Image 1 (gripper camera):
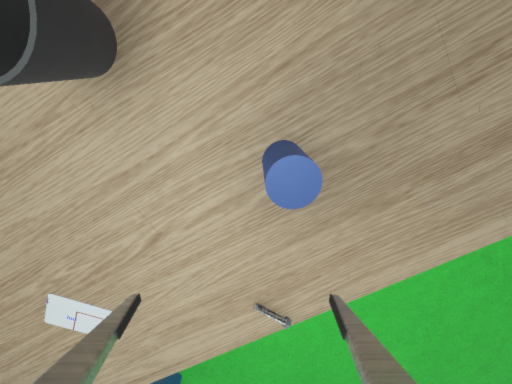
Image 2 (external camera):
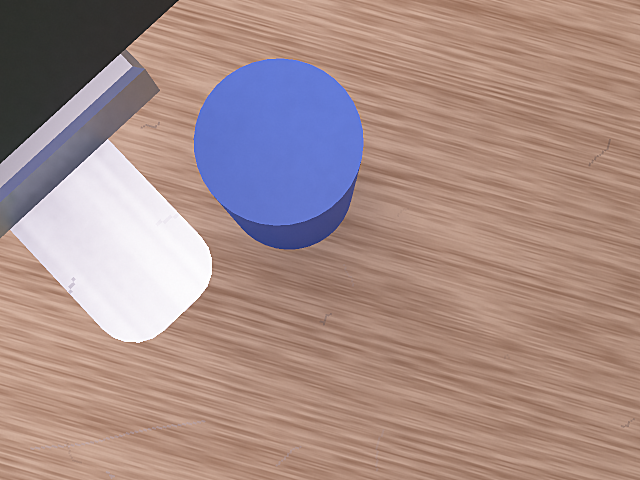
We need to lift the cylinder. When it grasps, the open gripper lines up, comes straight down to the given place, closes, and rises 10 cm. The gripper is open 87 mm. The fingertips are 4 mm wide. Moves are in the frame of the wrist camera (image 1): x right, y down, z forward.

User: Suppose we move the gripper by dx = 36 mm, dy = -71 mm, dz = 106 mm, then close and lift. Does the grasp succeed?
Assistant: Yes
